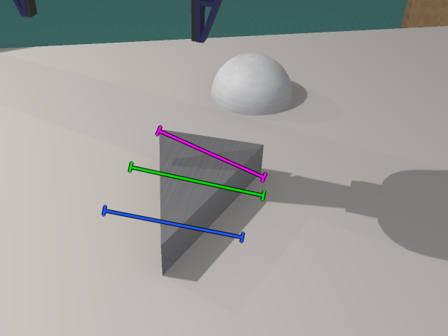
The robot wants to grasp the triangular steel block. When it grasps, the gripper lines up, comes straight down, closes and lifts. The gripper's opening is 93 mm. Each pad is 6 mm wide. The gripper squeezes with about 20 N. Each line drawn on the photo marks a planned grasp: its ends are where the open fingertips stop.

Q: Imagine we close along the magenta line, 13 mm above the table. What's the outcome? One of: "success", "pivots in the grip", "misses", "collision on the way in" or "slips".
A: slips
